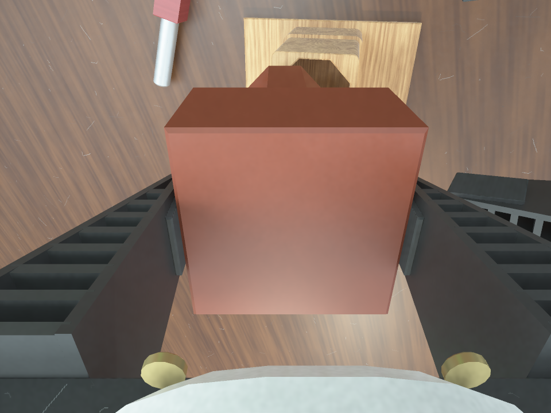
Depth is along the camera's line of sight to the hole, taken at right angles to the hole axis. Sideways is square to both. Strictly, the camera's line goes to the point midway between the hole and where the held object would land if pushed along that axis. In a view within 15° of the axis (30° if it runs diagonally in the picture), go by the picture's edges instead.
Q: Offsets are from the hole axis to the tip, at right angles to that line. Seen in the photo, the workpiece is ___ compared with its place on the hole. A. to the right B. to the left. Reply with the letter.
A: B
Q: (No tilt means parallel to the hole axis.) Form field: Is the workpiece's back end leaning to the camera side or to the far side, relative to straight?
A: The back end leans 5° to the camera side.
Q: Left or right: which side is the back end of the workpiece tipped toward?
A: Right
